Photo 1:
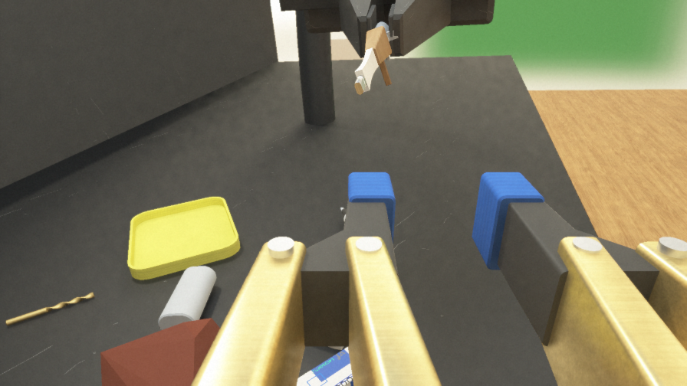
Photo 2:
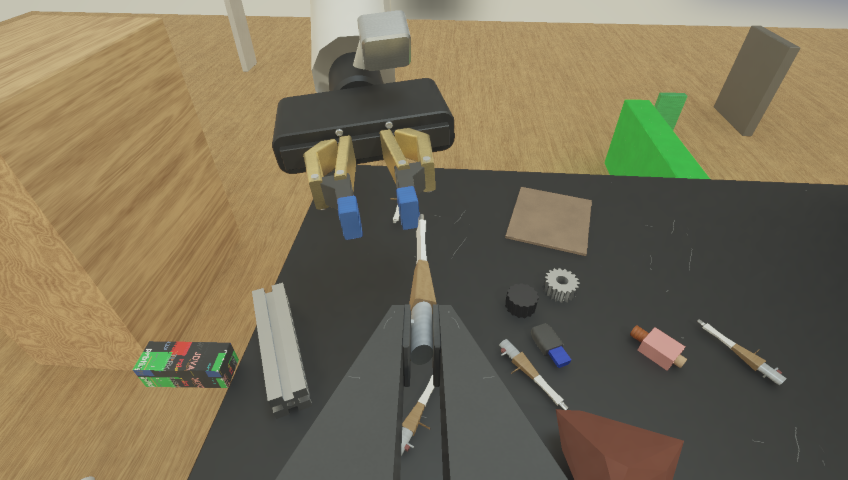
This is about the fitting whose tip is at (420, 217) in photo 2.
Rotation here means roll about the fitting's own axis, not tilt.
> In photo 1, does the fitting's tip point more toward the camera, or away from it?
toward
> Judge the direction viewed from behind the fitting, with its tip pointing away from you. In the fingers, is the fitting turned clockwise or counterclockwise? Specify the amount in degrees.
clockwise, 16°
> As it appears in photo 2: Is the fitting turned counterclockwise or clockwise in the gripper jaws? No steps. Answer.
clockwise
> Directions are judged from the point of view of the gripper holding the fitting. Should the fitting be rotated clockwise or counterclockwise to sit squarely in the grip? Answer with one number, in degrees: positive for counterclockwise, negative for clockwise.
16
